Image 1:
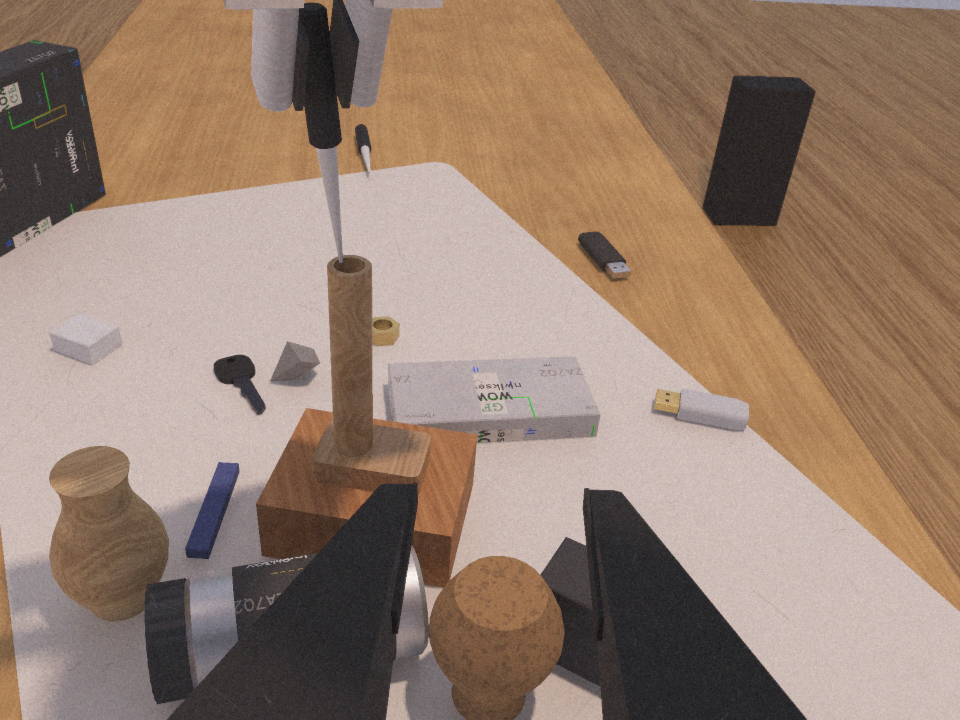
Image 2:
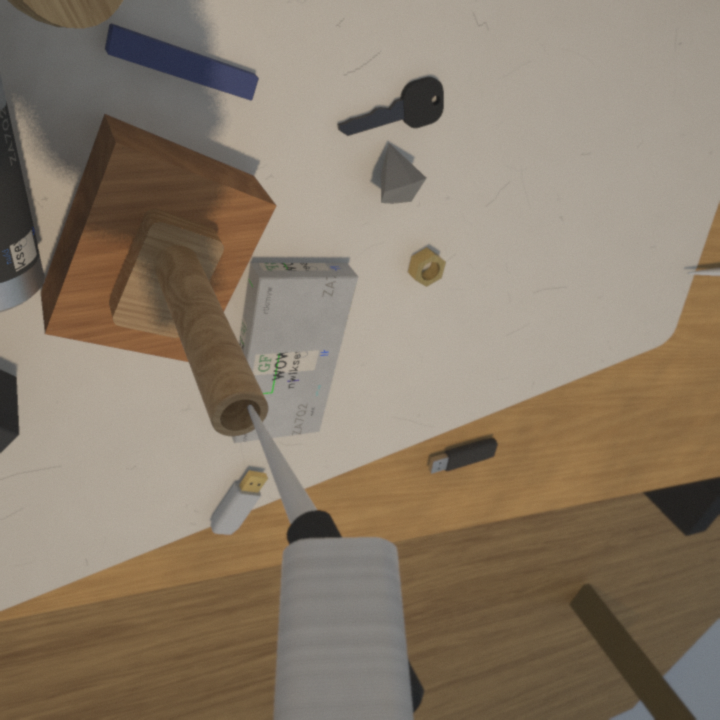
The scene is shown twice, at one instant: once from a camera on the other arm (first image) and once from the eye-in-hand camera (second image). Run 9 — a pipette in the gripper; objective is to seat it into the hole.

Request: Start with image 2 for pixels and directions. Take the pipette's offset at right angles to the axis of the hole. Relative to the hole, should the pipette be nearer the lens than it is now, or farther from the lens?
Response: Farther
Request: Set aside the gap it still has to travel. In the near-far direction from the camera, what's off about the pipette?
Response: It's too near the camera.
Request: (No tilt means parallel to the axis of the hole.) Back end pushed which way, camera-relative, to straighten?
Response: Away from the camera.
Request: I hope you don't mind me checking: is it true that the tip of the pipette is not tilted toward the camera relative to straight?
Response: Yes
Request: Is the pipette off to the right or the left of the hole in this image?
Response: The right
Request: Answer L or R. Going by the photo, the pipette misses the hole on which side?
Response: R
